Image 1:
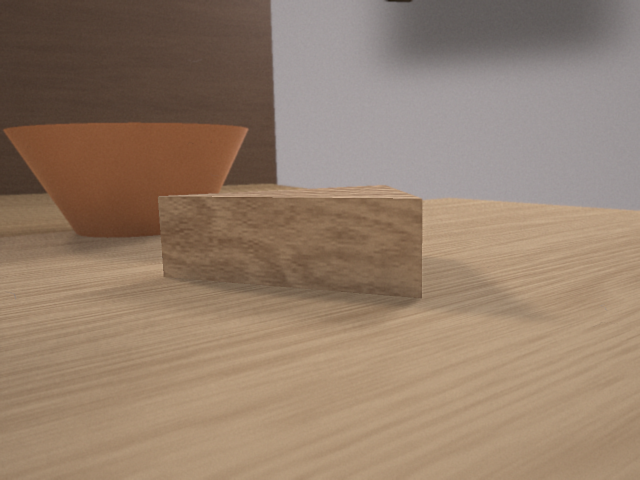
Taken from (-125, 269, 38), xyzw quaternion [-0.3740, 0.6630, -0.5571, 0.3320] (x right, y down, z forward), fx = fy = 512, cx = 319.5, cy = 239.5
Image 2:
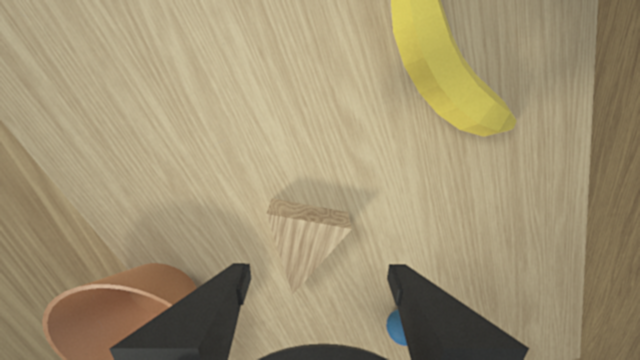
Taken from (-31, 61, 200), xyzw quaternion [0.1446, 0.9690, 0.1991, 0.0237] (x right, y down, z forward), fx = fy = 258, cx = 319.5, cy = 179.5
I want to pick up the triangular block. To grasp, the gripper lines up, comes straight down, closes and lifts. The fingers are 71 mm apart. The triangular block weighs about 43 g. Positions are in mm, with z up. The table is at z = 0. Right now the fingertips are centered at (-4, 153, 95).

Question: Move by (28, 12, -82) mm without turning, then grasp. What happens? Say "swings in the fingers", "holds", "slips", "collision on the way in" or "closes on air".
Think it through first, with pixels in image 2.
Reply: Open fingertips: (249, 219) and (333, 220)
Their height above the table: 13 mm
Way in: a finger hits the triangular block at (335, 226).
Answer: collision on the way in
